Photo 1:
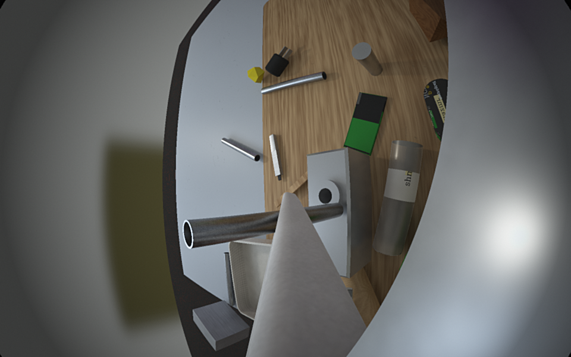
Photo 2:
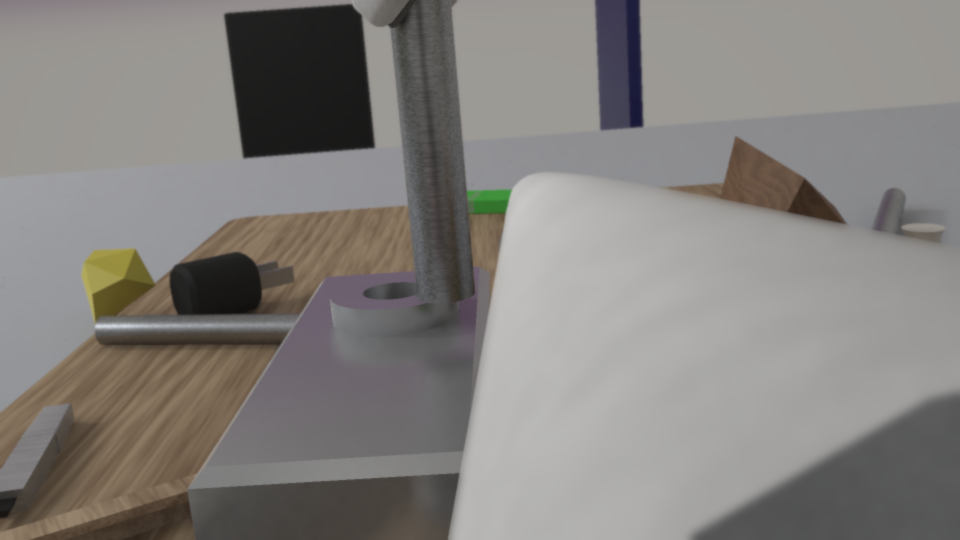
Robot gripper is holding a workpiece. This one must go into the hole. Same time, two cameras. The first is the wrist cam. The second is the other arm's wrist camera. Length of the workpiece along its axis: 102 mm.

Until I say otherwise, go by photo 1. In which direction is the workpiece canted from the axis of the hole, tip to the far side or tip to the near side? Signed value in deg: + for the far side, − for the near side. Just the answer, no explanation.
0
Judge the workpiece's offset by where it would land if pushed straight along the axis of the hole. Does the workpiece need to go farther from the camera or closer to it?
Farther from the camera, by 9 mm.
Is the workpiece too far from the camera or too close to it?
Too close to the camera, by 9 mm.
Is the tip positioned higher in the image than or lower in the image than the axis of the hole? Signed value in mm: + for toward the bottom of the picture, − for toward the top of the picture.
11
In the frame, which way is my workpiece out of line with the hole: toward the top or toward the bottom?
bottom
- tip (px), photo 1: [337, 209]
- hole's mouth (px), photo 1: [325, 196]
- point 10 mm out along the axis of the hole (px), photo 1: [317, 196]
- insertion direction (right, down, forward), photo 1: [0.68, 0.03, 0.73]
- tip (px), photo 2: [446, 294]
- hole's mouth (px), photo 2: [393, 290]
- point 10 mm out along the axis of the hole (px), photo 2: [388, 237]
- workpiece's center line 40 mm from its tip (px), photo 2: [424, 60]
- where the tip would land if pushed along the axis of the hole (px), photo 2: [446, 302]
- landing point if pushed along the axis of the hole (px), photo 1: [338, 209]
